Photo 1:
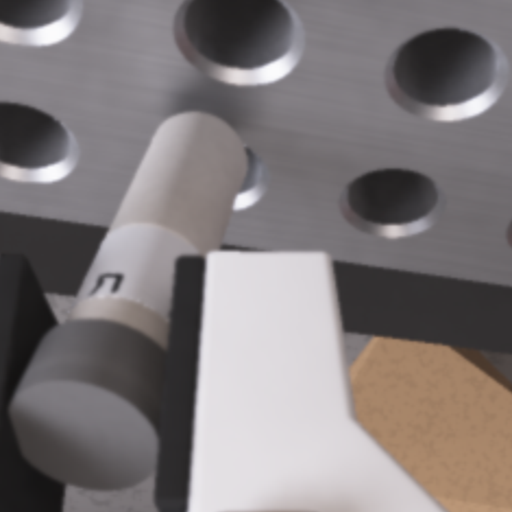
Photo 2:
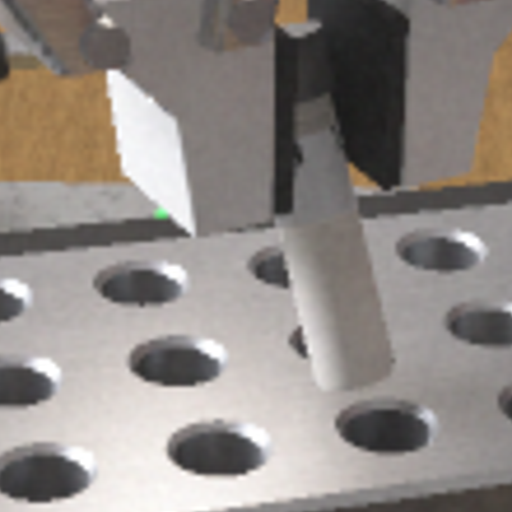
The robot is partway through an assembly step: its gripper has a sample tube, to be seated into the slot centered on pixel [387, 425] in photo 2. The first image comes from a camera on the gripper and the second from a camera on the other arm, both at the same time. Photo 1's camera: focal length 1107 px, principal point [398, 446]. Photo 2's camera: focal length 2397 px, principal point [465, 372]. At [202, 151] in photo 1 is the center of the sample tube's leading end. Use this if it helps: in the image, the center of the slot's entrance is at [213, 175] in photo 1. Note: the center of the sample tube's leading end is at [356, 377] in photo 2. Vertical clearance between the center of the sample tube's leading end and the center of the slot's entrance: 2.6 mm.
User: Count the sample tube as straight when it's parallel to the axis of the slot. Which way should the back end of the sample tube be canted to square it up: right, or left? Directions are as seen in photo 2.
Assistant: It should be canted right.
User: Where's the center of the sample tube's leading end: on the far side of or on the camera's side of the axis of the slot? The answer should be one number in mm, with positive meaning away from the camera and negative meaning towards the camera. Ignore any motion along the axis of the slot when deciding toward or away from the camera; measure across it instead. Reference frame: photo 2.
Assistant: 5.5
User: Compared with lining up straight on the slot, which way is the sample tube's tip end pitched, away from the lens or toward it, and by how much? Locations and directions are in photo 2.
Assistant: Toward the lens, 13°
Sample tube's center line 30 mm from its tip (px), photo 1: [116, 358]
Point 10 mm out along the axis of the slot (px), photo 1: [207, 257]
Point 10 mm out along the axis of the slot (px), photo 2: [391, 345]
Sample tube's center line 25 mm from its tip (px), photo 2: [302, 159]
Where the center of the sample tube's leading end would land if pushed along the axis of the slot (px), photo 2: [356, 397]
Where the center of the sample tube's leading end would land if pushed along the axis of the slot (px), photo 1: [204, 129]
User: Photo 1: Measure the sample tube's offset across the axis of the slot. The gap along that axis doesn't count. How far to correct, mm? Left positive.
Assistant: -1.2 mm
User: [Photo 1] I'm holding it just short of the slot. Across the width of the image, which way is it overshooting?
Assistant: To the left.
